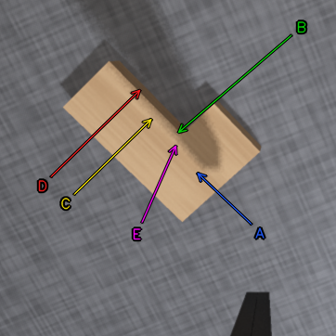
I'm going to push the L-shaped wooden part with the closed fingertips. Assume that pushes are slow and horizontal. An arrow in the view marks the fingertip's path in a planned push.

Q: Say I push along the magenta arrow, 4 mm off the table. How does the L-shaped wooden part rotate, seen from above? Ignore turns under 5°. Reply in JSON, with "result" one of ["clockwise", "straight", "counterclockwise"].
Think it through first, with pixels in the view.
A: The push goes from [141, 222] to [175, 146].
In the view, it goes mostly up.
The center of mass is at [166, 141].
The push's line passes right of the center of mass.
Pushing up, right of the center of mass, turns it counterclockwise.
Answer: {"result": "counterclockwise"}
